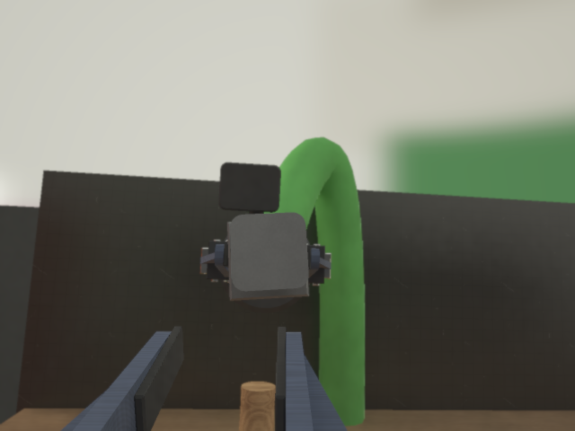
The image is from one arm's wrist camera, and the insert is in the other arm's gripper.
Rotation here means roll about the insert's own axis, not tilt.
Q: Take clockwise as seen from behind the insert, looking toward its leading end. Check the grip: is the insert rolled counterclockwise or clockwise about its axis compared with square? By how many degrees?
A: clockwise, 5 degrees
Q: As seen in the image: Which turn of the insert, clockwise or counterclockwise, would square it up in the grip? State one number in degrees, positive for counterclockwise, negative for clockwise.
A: -5
